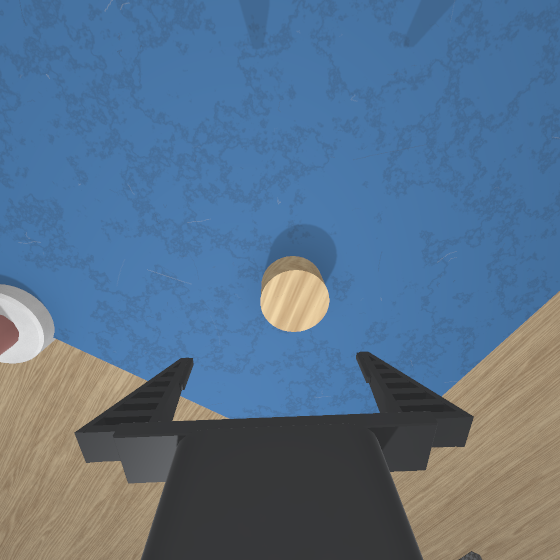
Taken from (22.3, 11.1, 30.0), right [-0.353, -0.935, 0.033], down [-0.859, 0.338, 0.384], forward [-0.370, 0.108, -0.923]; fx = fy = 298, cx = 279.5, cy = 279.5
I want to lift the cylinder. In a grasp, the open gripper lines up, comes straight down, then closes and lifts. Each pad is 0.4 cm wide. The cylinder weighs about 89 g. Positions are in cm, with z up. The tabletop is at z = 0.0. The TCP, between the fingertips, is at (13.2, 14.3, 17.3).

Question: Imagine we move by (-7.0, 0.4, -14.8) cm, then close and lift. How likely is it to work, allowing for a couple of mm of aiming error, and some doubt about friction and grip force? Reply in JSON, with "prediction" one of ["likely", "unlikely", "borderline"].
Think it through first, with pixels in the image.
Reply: Open fingertips: (253, 323) and (332, 321)
Their height above the table: 2.5 cm
Way in: clear.
The fingers overlap it by 1.7 cm from their tips.
They only catch its edge, so the first finger pushes it aside.
Answer: {"prediction": "unlikely"}
